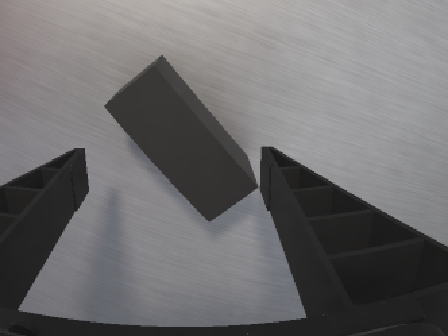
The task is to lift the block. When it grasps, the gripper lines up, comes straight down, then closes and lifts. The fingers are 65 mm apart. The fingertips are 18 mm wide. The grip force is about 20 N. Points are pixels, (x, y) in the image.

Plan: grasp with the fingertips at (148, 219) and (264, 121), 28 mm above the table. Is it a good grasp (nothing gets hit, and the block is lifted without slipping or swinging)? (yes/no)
yes
